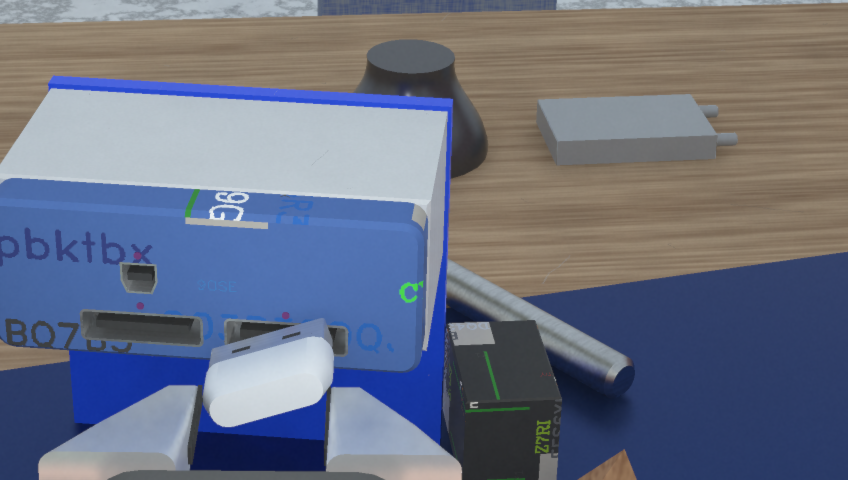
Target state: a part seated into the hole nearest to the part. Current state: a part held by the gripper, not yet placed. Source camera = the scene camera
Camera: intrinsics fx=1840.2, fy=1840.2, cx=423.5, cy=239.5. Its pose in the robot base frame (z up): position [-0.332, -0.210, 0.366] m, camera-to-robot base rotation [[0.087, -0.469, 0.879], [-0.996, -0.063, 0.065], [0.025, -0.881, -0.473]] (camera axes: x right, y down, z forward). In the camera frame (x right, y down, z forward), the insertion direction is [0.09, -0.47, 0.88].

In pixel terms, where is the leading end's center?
(272, 345)
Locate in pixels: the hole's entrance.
(286, 337)
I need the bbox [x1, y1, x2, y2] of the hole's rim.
[226, 320, 345, 354]
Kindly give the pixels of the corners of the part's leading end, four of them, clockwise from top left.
(210, 348), (324, 316), (333, 341), (220, 373)
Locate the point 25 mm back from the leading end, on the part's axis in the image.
(266, 393)
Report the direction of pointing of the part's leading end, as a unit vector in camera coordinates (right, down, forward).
[-0.03, -0.42, 0.91]
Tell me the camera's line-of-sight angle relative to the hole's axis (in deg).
32 degrees
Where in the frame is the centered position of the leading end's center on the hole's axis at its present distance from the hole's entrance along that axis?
(283, 345)
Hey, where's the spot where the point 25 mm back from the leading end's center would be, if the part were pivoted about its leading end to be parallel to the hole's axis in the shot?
(255, 398)
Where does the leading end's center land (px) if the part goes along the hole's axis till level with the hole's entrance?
(274, 337)
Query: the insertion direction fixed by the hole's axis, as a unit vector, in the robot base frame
[1.00, 0.00, 0.00]
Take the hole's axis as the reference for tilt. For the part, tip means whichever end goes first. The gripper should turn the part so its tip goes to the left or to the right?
So the tip goes to the right.
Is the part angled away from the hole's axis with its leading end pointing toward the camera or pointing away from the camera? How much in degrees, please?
away, 5 degrees
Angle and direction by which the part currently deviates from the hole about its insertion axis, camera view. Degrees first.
18° counterclockwise
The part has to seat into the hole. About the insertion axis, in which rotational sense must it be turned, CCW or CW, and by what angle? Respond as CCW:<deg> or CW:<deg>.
CW:18
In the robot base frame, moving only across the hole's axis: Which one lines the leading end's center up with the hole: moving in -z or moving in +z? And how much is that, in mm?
0.0 mm
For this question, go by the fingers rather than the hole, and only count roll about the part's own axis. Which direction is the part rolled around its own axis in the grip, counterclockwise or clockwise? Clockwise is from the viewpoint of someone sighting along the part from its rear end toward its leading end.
counterclockwise
